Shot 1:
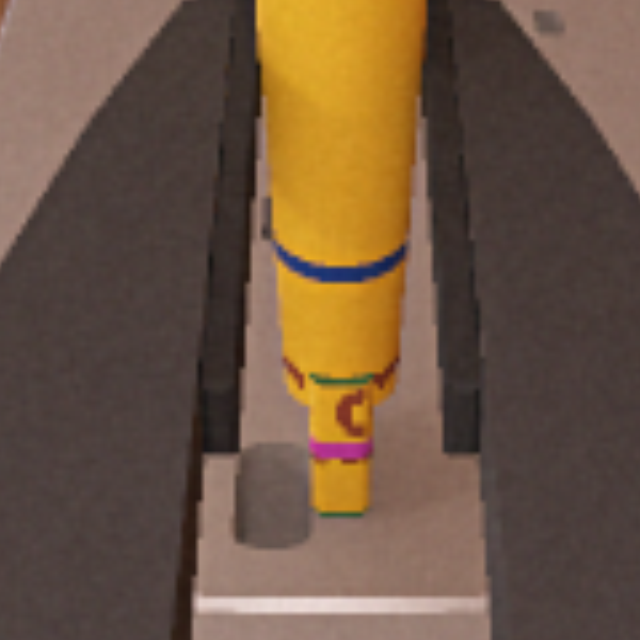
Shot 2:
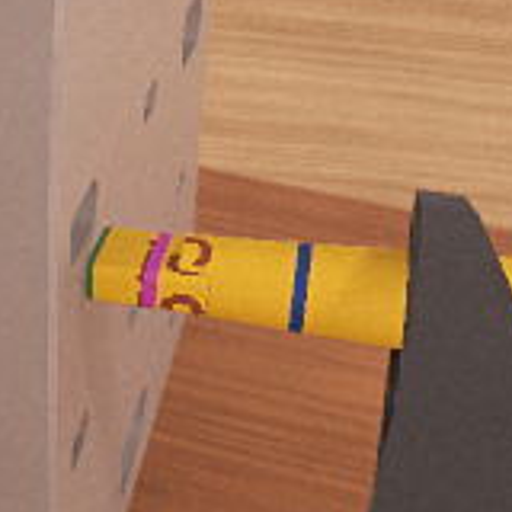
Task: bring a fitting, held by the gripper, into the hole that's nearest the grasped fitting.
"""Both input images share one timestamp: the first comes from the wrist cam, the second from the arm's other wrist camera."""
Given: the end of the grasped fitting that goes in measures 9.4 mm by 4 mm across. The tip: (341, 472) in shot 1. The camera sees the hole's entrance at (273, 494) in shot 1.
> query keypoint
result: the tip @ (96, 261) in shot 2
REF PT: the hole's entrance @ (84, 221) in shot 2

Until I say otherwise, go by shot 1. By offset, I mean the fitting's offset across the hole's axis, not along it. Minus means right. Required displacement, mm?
4.6 mm
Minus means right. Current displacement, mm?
-4.6 mm
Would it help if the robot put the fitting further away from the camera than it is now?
No
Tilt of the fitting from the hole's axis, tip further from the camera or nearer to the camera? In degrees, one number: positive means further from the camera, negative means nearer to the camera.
0
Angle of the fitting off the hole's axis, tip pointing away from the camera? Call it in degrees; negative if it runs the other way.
0
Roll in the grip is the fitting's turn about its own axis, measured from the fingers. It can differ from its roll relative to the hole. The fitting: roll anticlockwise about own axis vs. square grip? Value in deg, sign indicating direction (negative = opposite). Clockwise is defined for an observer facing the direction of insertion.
0
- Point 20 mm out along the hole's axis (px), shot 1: (267, 252)
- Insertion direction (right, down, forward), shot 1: [0.00, 0.89, 0.46]
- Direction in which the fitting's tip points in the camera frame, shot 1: [0.00, 0.89, 0.46]
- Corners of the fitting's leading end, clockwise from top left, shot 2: (106, 223), (105, 257), (85, 301), (85, 265)
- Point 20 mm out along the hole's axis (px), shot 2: (298, 248)
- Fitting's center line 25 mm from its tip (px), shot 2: (357, 294)
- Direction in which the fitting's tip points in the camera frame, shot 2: [-0.99, -0.12, 0.02]
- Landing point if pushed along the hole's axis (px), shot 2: (85, 259)
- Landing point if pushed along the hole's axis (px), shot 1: (341, 484)
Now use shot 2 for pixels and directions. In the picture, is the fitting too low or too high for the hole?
It's too low in the picture.
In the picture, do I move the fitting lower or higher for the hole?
Move it higher in the picture.
